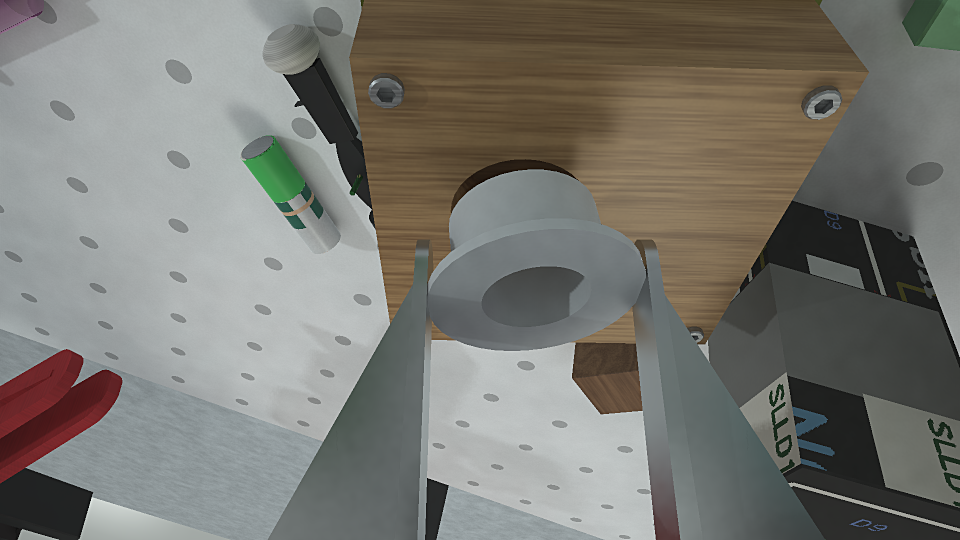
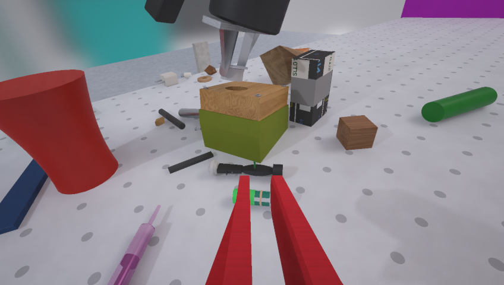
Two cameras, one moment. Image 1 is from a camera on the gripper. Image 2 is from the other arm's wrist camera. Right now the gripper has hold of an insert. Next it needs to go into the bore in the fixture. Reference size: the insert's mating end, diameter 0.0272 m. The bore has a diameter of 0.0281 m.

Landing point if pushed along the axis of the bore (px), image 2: [231, 87]
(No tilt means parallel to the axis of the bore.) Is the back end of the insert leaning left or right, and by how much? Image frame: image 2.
Right, 6.4°
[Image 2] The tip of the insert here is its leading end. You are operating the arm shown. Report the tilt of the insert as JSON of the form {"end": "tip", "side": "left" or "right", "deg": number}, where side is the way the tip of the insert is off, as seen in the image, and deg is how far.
{"end": "tip", "side": "left", "deg": 6.4}
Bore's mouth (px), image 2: [236, 88]
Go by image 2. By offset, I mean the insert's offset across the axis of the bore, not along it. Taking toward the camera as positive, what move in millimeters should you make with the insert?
3.6 mm
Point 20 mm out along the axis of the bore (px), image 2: [236, 71]
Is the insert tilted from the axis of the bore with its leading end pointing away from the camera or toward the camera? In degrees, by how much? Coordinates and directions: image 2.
Toward, 2.7 deg
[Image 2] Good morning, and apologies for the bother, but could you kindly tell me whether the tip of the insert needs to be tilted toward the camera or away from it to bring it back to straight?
Away
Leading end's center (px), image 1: [522, 222]
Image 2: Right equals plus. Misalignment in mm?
-6.3 mm
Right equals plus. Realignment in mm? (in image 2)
6.3 mm
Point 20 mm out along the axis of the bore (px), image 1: [524, 290]
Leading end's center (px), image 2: [231, 79]
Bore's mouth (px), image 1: [519, 213]
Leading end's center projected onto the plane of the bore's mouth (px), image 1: [520, 186]
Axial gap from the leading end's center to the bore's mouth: 9.7 mm
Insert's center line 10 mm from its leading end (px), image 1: [530, 266]
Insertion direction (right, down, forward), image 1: [0.00, -0.77, 0.64]
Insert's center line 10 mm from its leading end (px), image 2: [232, 71]
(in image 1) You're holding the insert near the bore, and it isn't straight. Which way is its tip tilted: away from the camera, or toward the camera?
toward
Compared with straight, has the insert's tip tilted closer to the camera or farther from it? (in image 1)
Closer to the camera.
